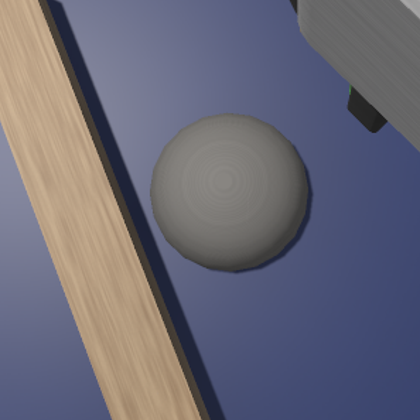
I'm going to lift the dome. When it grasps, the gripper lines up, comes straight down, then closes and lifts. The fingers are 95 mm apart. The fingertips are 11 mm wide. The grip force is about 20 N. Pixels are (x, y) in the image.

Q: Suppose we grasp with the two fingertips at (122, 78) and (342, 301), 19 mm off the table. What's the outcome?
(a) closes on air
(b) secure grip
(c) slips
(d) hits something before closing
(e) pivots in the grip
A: c
